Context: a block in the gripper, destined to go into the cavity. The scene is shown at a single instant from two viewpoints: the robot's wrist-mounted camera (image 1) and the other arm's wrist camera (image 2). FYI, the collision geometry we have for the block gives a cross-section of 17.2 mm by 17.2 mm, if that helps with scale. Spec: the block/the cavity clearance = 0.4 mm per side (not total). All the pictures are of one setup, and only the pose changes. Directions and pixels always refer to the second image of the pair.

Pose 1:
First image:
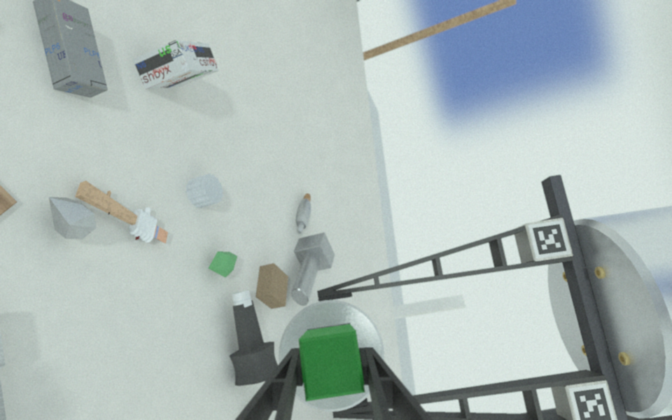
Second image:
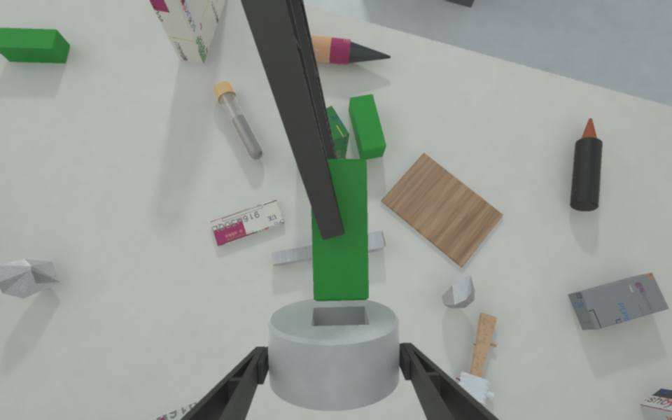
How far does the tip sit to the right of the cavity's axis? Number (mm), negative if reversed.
+0.4
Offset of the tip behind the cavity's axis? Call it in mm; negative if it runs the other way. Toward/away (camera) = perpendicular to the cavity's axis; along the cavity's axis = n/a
0.0
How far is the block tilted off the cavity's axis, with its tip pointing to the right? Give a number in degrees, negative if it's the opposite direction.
0
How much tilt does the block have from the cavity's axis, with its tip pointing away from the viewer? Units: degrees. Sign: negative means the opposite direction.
0
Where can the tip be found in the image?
[340, 293]
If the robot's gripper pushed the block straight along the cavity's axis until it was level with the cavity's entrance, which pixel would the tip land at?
[341, 315]

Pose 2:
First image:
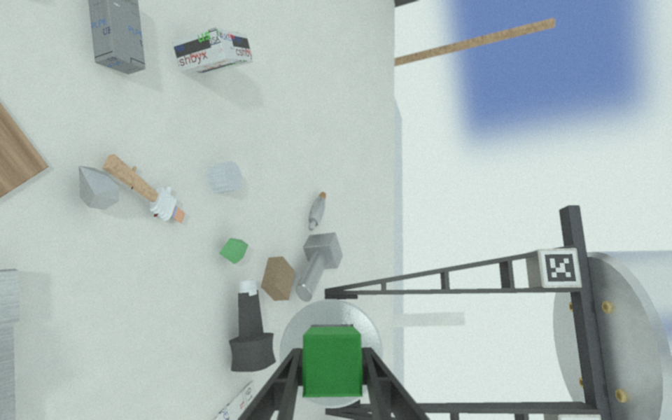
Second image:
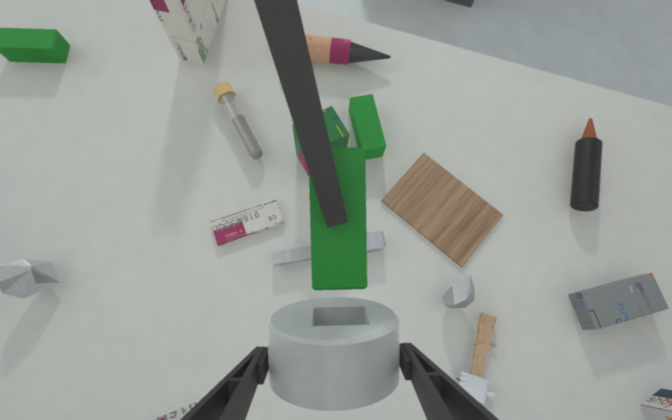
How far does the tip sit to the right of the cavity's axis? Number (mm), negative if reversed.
0.0
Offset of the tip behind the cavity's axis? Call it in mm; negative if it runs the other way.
0.0
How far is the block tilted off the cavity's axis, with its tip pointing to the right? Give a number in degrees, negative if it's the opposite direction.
0
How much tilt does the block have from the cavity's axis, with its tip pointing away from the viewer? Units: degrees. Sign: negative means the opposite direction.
0
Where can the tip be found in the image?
[339, 283]
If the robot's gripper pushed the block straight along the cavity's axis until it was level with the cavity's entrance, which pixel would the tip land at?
[339, 315]

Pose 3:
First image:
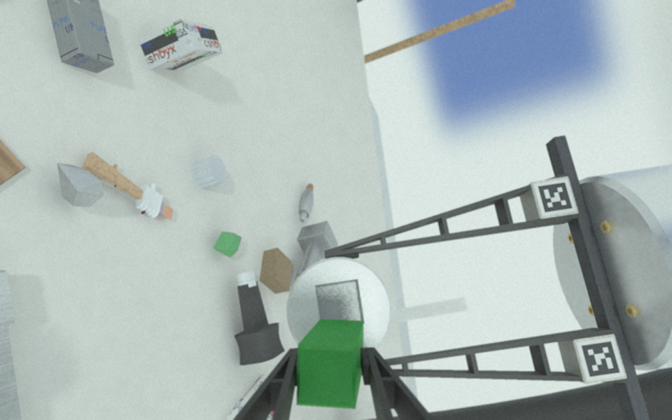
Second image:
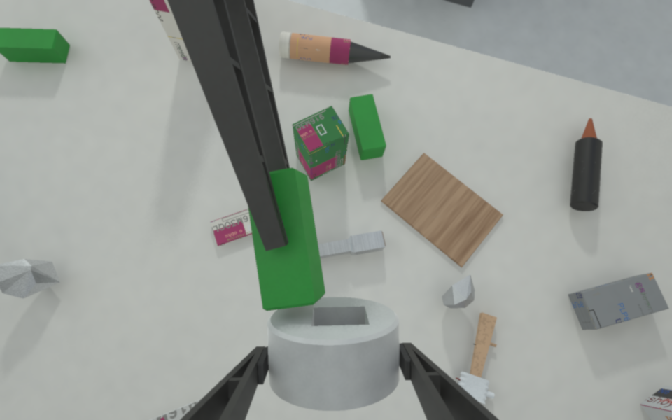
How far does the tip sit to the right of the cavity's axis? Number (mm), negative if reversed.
-14.4
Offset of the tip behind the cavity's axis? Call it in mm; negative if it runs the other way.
+1.9
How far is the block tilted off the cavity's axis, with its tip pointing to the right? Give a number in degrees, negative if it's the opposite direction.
+7
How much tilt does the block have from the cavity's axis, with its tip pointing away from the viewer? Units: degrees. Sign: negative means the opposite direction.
-9
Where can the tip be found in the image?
[296, 303]
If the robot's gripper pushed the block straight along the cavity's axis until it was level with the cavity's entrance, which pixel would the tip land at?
[296, 315]

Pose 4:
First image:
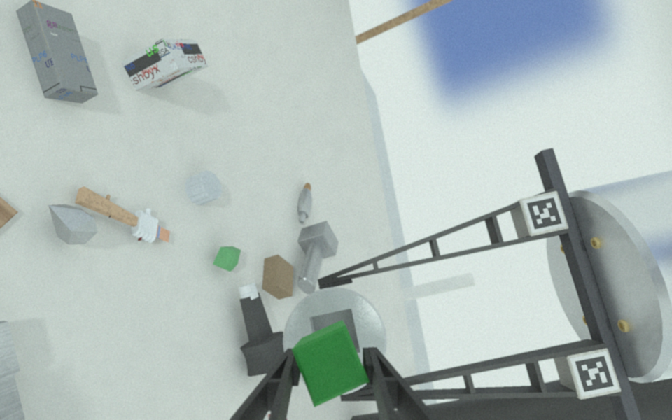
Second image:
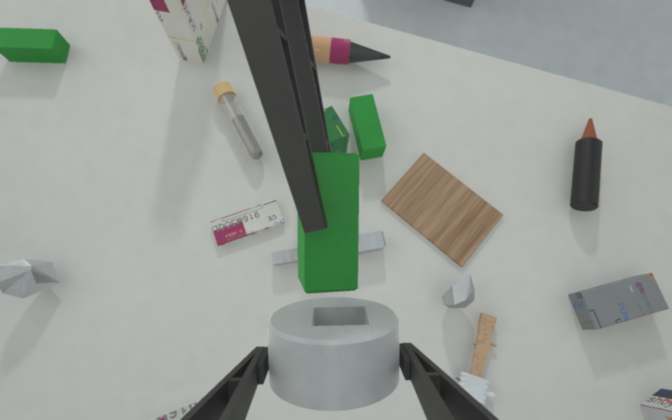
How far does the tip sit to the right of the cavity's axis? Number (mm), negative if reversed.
-4.2
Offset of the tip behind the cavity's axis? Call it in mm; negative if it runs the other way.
+2.3
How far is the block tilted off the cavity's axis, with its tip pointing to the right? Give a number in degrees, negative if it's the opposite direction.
-1
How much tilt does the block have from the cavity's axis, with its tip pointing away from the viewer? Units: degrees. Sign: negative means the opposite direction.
+2
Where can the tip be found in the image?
[326, 285]
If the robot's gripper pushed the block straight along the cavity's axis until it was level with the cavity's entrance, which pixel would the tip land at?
[327, 313]

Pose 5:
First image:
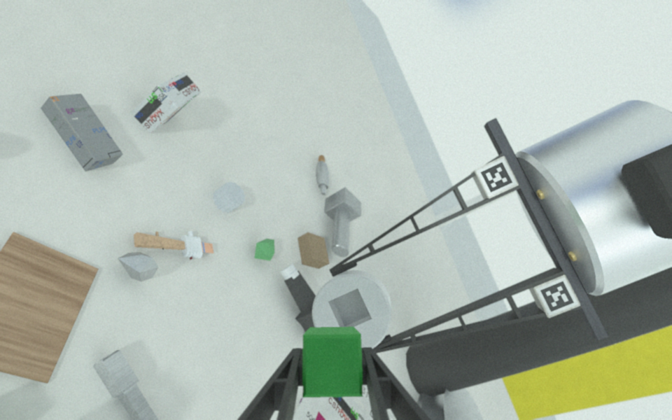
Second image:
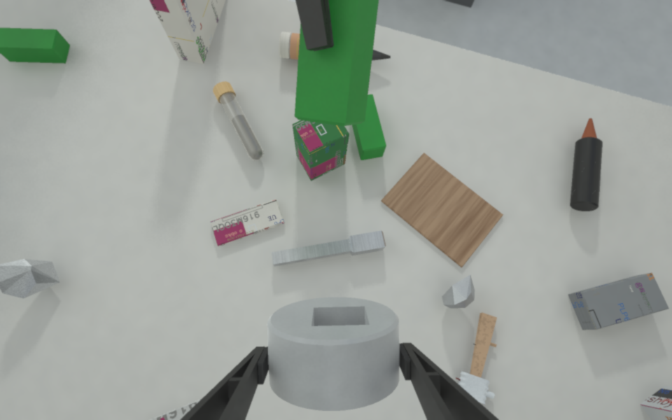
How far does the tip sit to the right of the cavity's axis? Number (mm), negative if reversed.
-1.7
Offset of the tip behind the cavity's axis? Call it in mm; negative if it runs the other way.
+0.9
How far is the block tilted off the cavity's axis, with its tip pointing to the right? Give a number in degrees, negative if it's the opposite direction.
-7
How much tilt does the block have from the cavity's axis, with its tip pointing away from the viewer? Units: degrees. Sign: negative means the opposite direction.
+13
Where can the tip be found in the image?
[330, 121]
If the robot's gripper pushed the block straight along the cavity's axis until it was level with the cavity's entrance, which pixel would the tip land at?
[334, 314]
